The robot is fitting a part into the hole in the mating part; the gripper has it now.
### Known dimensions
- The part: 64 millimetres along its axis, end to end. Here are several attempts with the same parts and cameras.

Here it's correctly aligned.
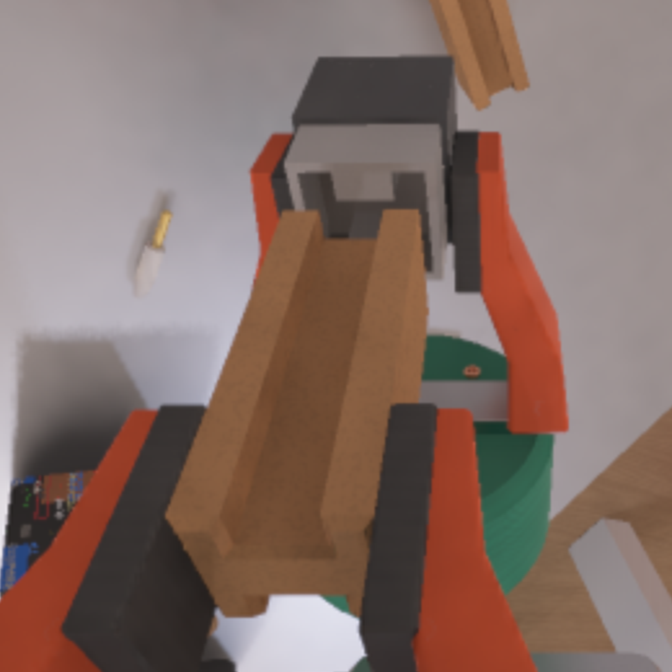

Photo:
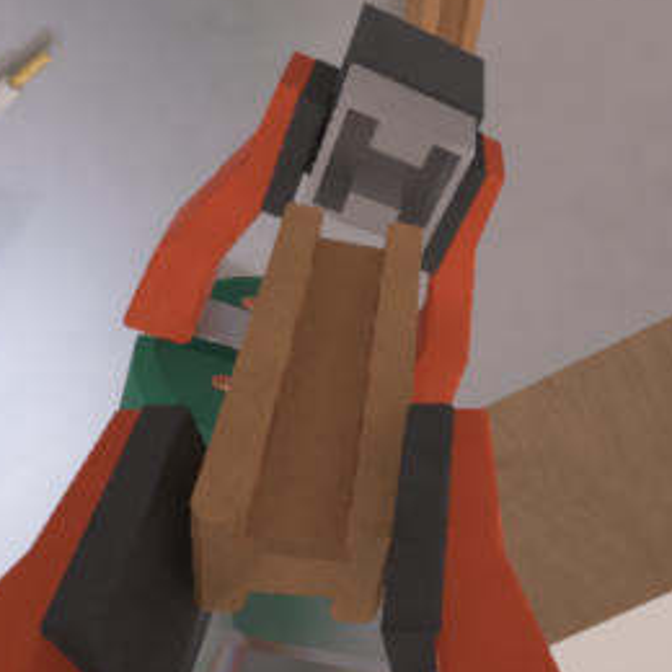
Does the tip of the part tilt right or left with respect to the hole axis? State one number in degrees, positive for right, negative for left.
-1.1
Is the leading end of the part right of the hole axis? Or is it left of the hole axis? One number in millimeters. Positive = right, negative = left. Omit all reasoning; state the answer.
-3.6
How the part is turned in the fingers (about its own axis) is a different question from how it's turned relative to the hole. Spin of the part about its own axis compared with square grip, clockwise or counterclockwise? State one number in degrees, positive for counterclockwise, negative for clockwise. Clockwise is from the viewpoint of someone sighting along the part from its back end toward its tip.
-14.9
